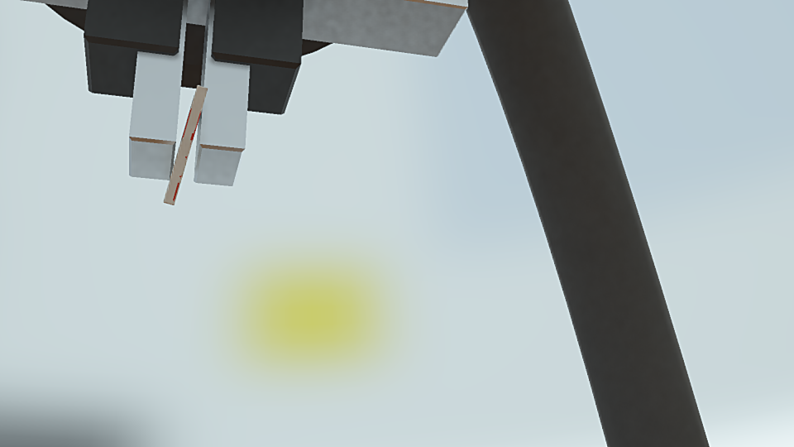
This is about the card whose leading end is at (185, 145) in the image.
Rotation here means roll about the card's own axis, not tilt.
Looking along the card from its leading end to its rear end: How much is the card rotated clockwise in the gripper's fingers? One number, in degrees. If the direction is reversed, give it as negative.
11
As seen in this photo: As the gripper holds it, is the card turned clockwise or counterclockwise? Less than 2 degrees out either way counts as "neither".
clockwise
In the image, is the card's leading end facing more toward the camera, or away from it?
toward
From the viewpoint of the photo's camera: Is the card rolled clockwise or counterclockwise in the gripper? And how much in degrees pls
clockwise, 11 degrees
